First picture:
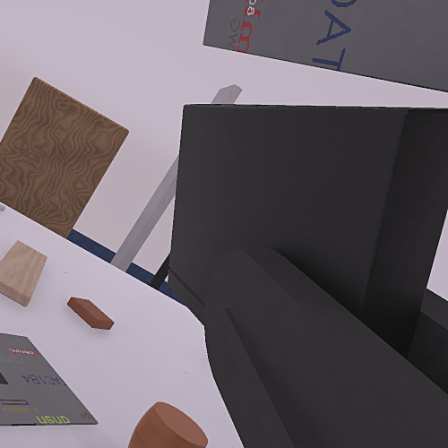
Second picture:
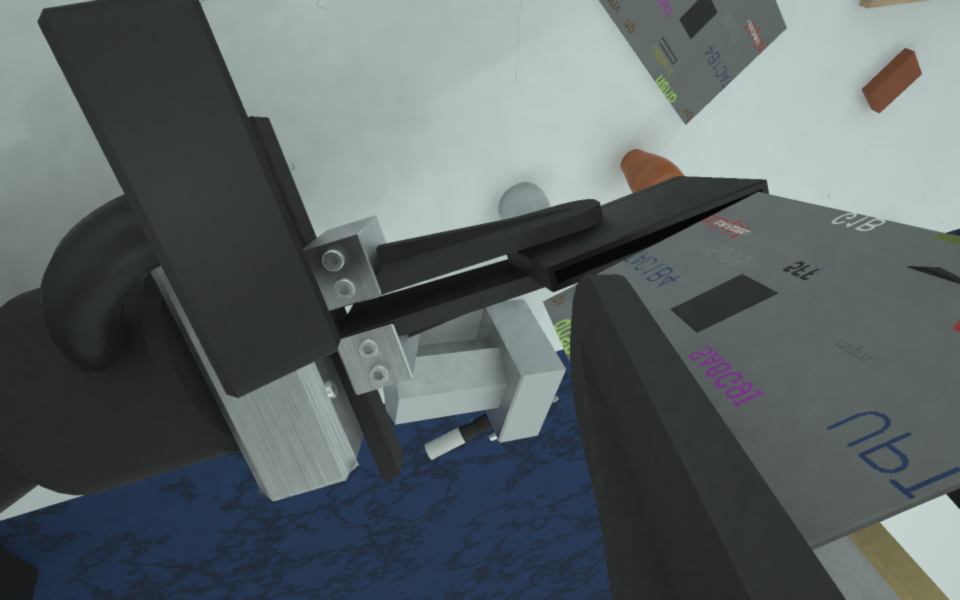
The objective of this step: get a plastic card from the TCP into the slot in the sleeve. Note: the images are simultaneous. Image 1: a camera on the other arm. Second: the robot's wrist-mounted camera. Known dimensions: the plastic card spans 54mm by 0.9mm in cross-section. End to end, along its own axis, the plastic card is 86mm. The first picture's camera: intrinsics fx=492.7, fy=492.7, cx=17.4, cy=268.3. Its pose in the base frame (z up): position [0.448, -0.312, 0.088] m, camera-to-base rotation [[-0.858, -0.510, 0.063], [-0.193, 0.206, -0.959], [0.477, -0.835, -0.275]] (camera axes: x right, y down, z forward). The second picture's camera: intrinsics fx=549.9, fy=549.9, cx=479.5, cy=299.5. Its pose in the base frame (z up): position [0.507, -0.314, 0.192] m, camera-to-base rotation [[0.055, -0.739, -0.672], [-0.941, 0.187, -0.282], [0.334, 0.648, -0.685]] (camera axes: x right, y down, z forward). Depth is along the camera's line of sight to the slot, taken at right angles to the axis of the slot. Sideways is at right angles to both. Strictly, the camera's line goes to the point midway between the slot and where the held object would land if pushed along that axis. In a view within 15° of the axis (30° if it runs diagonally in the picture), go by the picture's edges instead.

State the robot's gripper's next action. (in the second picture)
Swing the plastic card's tail end 6 deg toward the top of the picture and 9 deg to the far side, pivoting on its tip. Twist it 9 deg clockwise, as seen from its tail end. Move the plastic card 4 mm toward the top of the picture and 5 mm to the far side. Then guide it straight in.
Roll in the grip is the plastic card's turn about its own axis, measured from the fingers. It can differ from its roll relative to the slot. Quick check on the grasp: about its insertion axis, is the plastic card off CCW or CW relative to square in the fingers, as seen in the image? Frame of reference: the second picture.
CCW
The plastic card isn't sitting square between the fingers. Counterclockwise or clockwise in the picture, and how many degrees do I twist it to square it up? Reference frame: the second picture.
Clockwise, 27°
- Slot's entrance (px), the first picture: (274,105)
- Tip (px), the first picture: (308,65)
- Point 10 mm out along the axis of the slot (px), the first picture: (284,32)
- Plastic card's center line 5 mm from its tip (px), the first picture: (319,23)
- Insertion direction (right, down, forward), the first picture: [0.01, 0.95, 0.32]
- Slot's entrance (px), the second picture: (662,235)
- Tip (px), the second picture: (648,249)
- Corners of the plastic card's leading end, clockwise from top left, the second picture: (547,298), (752,194), (753,198), (549,301)
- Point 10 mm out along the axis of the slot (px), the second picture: (685,240)
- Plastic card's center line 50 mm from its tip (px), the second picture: (759,323)
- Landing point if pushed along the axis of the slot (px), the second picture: (637,246)
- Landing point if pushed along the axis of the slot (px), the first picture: (301,106)
